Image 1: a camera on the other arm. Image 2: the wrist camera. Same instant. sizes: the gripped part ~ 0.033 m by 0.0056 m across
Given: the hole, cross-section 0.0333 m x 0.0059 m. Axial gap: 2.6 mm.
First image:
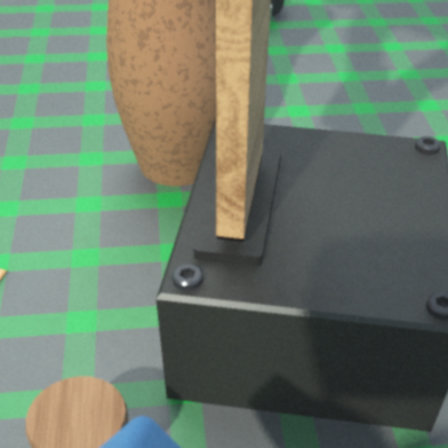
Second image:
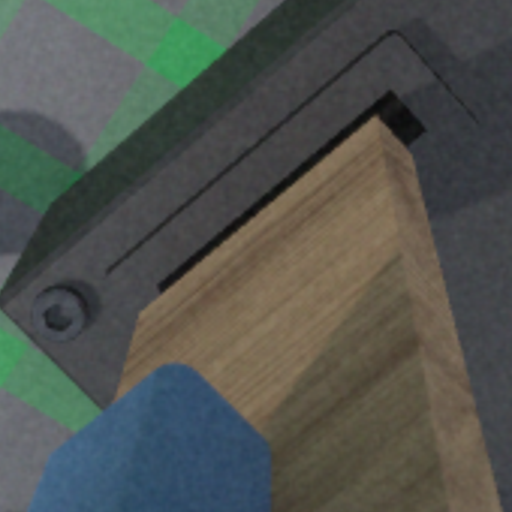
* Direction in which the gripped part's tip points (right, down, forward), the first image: [-0.03, 0.68, 0.74]
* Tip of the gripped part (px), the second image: [273, 234]
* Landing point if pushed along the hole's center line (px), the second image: [274, 226]
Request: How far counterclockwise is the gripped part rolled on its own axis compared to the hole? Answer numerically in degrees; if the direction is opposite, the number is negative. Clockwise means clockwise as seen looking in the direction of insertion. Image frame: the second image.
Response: 0.0
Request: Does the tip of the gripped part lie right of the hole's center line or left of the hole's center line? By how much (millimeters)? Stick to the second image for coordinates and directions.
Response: 1 mm left
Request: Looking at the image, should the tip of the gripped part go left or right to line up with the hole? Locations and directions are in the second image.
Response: Right
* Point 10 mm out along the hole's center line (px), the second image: [287, 243]
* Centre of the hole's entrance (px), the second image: [289, 209]
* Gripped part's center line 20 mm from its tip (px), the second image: [268, 314]
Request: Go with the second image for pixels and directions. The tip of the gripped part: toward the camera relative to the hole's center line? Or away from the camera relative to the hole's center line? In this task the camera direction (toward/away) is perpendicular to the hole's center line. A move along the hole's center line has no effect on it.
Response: Away
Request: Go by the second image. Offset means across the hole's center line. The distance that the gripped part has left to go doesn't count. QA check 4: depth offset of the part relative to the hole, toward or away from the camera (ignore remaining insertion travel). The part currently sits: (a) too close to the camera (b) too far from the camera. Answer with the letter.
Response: b
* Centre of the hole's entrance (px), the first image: [241, 194]
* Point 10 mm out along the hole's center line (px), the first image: [241, 156]
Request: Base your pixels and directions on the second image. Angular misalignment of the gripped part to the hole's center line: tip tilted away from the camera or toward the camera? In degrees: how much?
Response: 0.2° toward
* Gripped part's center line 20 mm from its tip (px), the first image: [243, 108]
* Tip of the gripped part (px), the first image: [241, 191]
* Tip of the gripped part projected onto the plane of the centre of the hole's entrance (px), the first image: [241, 200]
